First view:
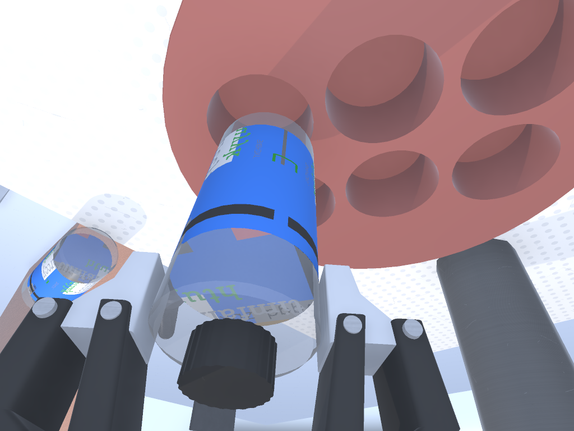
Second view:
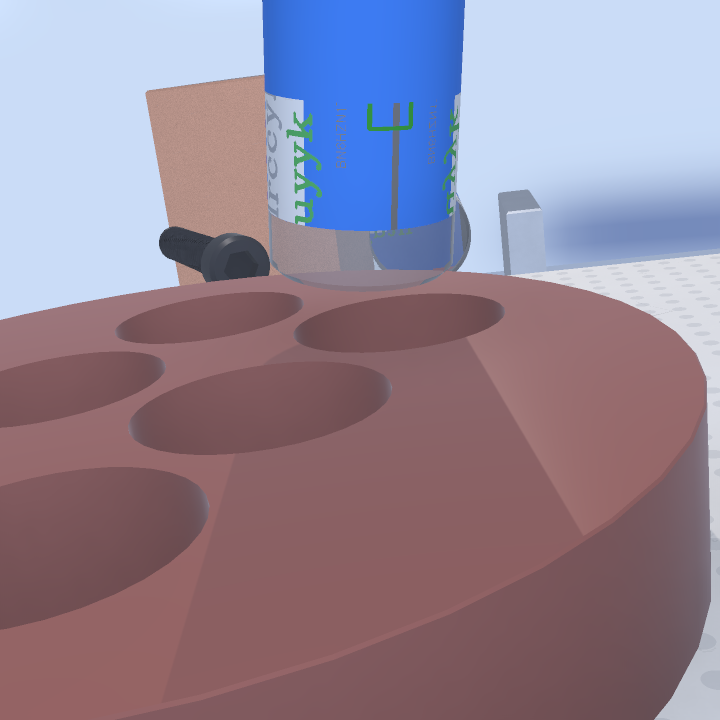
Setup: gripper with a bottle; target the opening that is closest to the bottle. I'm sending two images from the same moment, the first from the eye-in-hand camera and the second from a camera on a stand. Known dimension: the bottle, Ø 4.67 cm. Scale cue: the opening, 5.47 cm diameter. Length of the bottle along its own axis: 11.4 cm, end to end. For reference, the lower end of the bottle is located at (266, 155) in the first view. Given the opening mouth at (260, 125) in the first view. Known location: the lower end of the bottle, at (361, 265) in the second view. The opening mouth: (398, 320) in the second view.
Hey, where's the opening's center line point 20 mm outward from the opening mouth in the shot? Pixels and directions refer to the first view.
(257, 150)

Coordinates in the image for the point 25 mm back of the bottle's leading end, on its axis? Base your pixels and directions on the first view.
(261, 183)

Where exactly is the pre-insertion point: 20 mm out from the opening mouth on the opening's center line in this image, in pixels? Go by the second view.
(389, 244)

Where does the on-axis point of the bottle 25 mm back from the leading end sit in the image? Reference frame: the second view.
(362, 167)

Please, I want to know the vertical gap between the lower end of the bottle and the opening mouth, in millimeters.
15

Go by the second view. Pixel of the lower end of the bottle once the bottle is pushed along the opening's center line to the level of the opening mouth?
(368, 321)

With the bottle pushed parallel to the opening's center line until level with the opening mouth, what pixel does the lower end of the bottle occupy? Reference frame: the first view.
(268, 137)

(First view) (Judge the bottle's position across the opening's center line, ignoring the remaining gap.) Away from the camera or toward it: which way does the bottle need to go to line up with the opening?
toward

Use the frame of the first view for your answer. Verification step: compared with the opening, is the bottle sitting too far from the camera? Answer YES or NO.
YES

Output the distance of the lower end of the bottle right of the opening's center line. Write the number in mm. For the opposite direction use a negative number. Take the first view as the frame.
5

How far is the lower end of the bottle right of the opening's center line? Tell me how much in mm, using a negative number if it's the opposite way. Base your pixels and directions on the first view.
5

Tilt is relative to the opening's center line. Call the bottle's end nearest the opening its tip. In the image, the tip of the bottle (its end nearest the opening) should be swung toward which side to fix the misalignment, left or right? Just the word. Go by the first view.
left

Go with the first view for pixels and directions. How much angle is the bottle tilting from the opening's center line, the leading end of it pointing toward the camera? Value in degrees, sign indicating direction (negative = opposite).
-9
